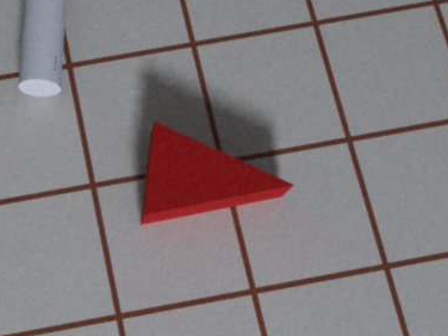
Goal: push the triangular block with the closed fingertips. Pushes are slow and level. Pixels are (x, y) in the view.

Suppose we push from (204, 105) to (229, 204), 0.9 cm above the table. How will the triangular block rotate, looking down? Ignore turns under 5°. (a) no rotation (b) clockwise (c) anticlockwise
b
